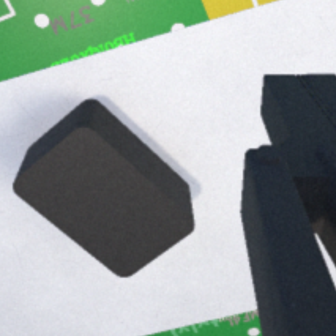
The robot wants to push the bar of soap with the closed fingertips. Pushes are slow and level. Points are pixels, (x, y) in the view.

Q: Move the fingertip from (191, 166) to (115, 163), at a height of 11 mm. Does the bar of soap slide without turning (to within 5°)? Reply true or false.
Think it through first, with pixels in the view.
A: In the view, it goes mostly left.
The center of mass is at (107, 188).
The push's line passes above the center of mass.
Pushing left, above the center of mass, turns it counterclockwise.
Answer: false
